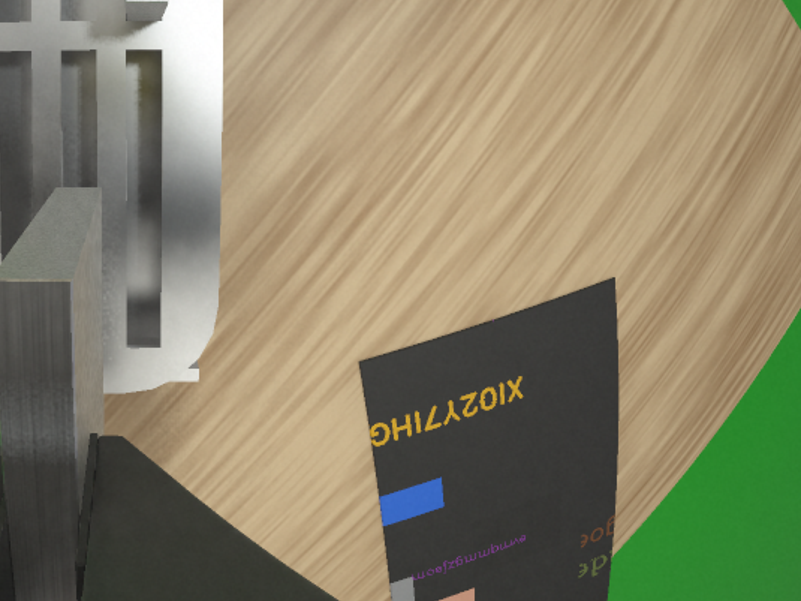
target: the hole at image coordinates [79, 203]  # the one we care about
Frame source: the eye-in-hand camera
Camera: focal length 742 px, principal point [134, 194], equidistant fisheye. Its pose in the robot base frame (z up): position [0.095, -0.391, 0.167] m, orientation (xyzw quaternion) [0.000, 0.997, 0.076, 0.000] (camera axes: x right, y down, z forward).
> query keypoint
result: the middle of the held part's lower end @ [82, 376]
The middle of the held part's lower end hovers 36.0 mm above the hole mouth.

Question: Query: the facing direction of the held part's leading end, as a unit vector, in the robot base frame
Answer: [0.00, 0.00, -1.00]
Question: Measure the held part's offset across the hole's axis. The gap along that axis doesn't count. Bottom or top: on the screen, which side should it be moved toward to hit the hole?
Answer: top
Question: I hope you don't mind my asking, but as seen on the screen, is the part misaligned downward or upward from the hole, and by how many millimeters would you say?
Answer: Downward, 22 mm
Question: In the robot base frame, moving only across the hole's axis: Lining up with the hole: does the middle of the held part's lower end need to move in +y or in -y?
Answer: -y
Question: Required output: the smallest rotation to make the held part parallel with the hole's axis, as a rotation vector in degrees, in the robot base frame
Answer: [0, 0, 0]
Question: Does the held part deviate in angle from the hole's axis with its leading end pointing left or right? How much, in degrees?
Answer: 0.0°
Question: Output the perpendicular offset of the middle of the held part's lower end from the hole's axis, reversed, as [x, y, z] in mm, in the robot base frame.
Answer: [2.6, -21.5, 0.0]
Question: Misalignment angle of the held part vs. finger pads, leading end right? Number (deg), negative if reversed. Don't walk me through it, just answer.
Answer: 0.0
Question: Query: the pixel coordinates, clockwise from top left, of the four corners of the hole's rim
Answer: [60, 50], [96, 49], [99, 347], [65, 347]
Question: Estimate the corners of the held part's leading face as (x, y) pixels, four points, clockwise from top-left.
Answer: [56, 187], [101, 187], [106, 533], [67, 532]
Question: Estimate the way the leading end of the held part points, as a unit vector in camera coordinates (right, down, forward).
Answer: [0.00, -0.15, 0.99]
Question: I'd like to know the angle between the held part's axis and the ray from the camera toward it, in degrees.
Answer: 23.1
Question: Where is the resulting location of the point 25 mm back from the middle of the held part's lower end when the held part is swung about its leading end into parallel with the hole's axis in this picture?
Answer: [69, 451]
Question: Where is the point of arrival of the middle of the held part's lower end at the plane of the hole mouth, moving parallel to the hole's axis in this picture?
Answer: [94, 308]
